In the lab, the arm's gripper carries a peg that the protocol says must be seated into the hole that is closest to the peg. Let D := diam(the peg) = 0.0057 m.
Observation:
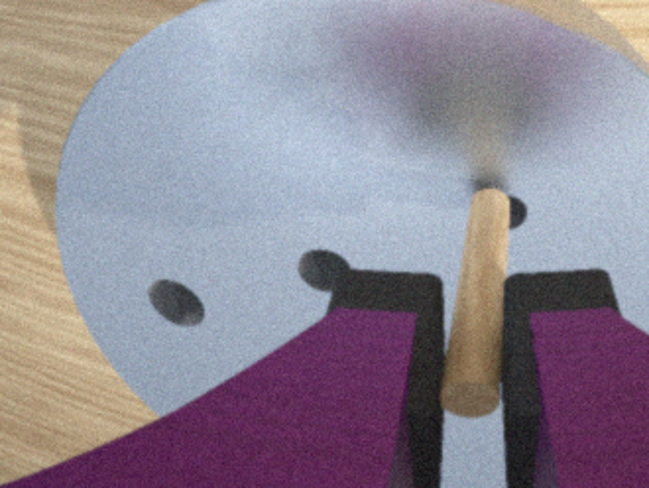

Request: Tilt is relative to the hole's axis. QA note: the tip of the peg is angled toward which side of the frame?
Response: Right
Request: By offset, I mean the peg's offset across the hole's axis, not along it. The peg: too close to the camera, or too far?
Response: Too close
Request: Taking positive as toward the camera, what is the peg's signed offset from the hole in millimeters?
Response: +3.2 mm
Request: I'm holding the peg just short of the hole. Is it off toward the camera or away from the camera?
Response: It's off toward the camera.
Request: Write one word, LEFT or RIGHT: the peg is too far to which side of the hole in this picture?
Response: LEFT
